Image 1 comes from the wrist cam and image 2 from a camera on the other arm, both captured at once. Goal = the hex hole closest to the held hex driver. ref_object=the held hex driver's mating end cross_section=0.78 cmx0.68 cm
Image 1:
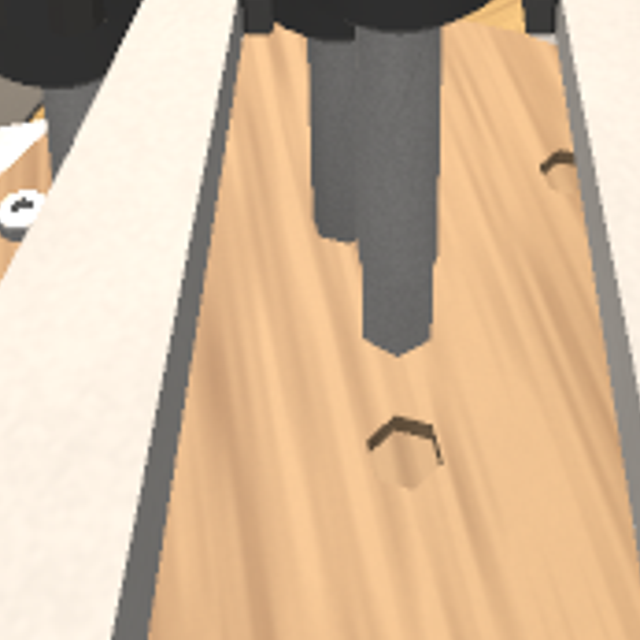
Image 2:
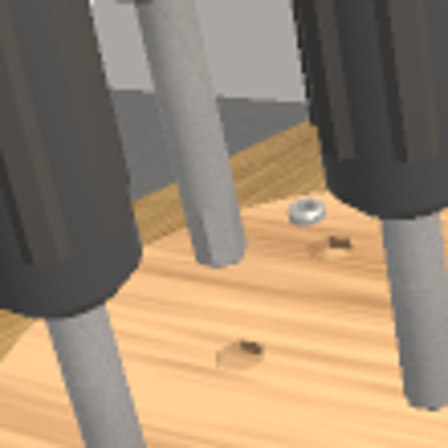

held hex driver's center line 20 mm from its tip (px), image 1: (398, 171)
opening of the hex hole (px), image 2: (239, 355)
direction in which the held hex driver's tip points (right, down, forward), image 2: [0.14, 0.87, 0.47]
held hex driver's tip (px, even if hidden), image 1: (397, 325)
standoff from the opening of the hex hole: 17.5 mm
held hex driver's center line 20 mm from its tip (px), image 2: (193, 133)
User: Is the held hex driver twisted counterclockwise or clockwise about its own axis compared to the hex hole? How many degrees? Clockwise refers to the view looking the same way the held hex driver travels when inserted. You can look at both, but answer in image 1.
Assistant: 14° clockwise
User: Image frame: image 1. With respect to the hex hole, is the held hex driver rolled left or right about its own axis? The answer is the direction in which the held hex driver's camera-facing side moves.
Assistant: left
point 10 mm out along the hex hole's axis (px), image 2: (227, 301)
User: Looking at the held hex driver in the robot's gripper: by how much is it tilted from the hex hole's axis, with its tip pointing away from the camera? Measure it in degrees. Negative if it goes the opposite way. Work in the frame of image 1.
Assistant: 1
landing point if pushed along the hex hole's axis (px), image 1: (397, 449)
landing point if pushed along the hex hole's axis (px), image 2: (243, 353)
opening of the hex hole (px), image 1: (404, 451)
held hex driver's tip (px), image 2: (222, 256)
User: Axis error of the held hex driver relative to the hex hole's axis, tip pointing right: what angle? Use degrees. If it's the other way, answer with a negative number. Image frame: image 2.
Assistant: 1
